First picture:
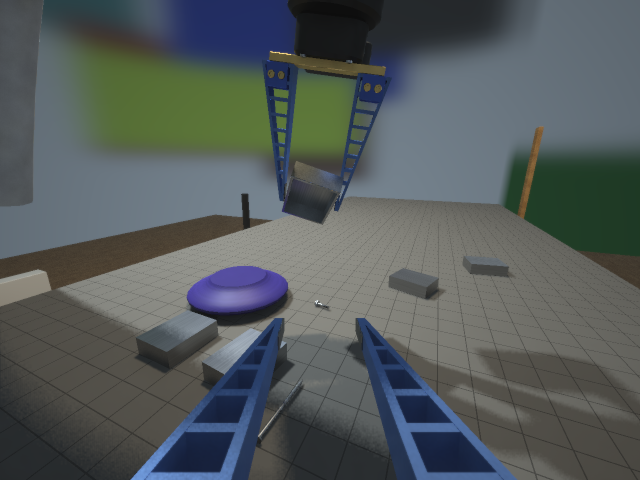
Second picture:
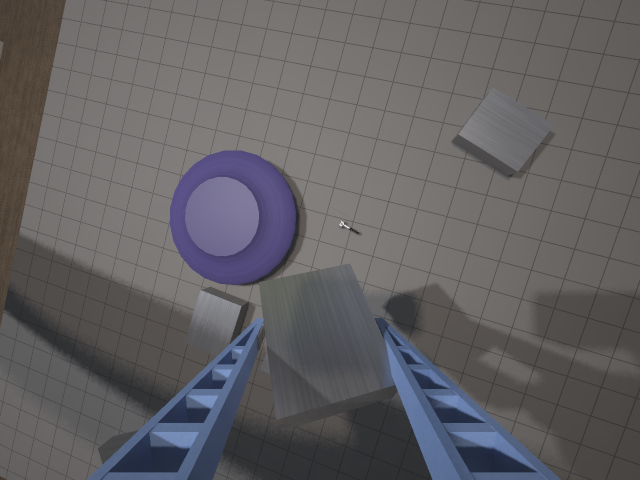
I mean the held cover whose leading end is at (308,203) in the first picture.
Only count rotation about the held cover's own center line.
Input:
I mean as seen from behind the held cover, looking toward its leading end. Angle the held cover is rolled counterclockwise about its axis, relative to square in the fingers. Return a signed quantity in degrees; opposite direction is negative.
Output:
14
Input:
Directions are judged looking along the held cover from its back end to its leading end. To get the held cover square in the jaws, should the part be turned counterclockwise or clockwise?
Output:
clockwise
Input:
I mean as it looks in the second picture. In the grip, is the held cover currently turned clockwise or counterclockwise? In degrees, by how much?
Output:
counterclockwise, 14°
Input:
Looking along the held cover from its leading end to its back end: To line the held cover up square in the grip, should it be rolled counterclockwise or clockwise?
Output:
counterclockwise
